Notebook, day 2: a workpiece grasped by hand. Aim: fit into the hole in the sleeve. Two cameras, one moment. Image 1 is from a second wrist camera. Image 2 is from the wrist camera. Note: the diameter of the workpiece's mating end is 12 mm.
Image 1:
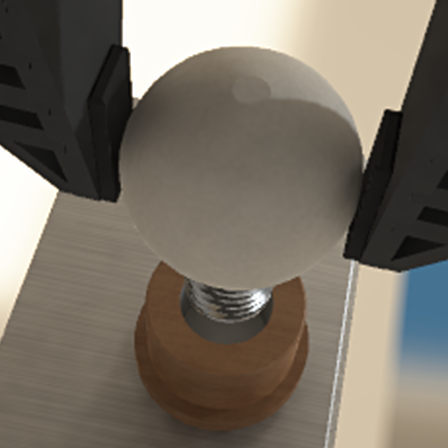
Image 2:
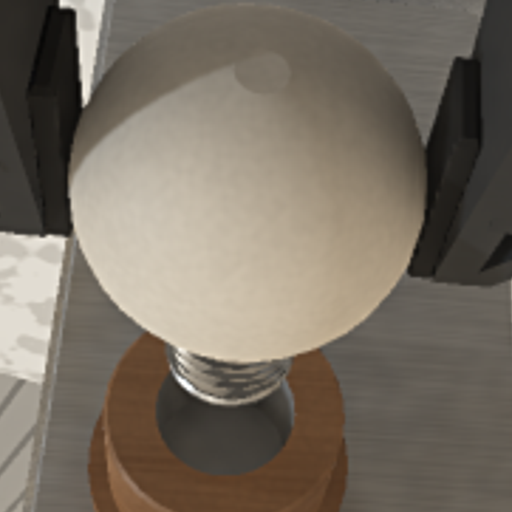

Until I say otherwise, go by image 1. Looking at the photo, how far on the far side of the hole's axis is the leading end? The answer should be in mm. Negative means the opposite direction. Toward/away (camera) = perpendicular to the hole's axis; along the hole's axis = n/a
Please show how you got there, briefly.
Image 1: leading end at (228, 284), hole at (227, 300)
Image 2: leading end at (230, 349), hole at (225, 409)
Let g be the gap along the axis, d the offset away from image 1's camera, and s the offset to the right in image 1
s ≈ 0.0 mm
In image 1 it looks 2.2 mm out along the axis: 0.44 g + 0.9 d = 2.2
In image 2 it looks 5.5 mm out along the axis: 0.4 g - 0.91 d - 0.13 s = 5.5
Solving: g = 9.1 mm, d = -2.0 mm
=> -2.0
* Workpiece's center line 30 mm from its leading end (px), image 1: (244, 152)
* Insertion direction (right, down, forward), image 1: [-0.11, 0.52, 0.84]
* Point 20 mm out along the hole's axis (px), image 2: (237, 312)
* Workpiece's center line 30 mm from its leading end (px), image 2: (252, 160)
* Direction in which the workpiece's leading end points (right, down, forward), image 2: [-0.11, 0.52, 0.84]
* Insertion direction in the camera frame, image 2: [-0.11, 0.52, 0.84]
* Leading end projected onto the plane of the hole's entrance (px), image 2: (225, 390)
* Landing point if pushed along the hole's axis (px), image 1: (225, 313)
